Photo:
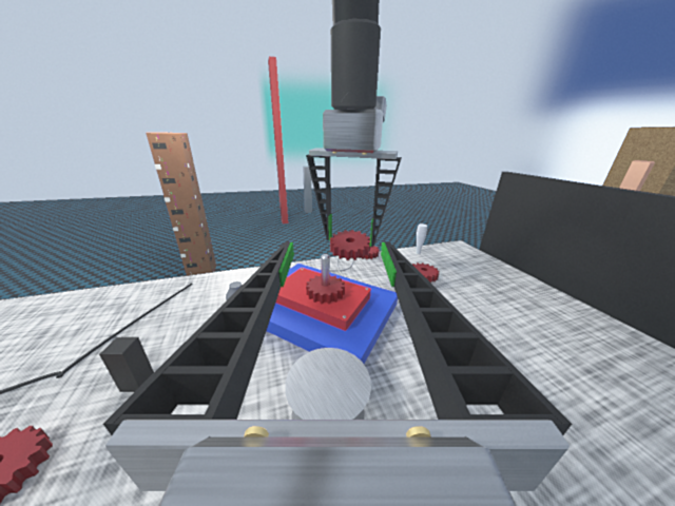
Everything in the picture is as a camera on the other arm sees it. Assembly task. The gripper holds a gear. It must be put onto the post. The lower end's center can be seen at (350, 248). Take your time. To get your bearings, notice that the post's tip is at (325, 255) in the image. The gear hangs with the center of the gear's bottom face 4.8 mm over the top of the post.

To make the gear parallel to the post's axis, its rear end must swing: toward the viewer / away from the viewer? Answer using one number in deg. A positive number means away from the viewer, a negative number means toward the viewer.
9
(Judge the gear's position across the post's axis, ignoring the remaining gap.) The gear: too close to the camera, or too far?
Too far
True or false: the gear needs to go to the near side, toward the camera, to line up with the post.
True
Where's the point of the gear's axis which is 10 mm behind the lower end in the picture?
(350, 242)
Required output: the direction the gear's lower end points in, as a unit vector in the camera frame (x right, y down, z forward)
[0.01, 0.82, 0.57]
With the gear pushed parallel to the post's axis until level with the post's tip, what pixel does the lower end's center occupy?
(349, 252)
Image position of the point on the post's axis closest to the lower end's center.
(325, 252)
